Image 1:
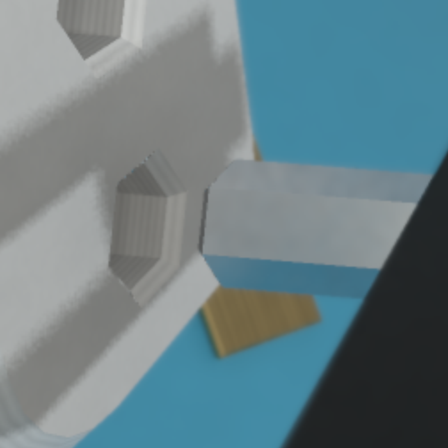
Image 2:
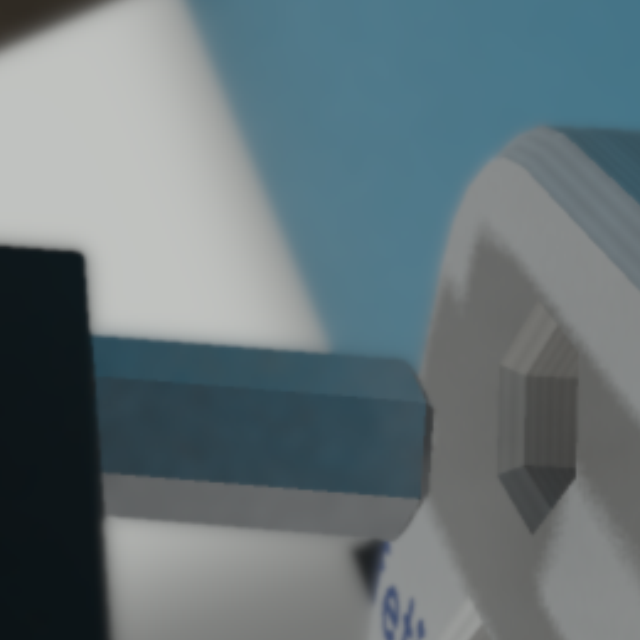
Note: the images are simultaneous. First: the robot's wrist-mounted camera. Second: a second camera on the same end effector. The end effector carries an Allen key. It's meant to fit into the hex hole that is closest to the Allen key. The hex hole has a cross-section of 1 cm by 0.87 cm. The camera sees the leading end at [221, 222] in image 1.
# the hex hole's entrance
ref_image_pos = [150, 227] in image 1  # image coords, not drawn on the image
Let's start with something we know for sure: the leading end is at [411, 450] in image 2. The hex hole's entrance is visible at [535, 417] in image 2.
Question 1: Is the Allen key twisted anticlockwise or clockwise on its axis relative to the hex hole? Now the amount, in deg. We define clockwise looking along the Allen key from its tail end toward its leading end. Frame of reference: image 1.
1.1 deg clockwise

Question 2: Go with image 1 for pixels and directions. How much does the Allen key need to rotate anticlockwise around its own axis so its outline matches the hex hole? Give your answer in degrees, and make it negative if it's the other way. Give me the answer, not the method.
1.1

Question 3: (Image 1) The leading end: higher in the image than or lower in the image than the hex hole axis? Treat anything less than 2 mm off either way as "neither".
neither

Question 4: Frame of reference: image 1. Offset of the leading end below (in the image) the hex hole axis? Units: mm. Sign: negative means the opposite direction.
-0.9

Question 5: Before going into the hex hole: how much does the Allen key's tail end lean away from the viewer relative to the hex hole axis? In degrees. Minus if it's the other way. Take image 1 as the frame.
2.0

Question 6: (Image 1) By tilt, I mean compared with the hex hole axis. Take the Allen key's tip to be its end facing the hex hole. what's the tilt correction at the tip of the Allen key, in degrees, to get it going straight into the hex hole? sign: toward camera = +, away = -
-2.0°
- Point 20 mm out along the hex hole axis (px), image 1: [401, 250]
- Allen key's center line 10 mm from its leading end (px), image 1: [351, 232]
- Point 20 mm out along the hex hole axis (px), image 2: [157, 396]
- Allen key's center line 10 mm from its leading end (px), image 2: [221, 435]
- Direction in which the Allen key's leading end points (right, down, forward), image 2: [1.00, 0.08, -0.04]
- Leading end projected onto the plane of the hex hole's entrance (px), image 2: [535, 457]
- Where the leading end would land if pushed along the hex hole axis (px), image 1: [138, 214]
